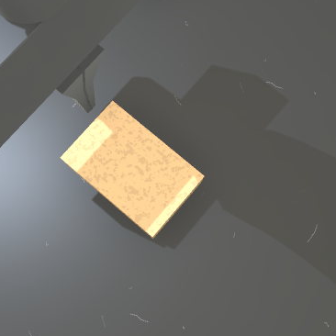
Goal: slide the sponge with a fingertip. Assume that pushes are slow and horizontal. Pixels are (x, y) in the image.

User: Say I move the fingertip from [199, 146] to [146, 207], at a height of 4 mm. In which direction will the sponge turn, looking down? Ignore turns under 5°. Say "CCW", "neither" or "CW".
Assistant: CW
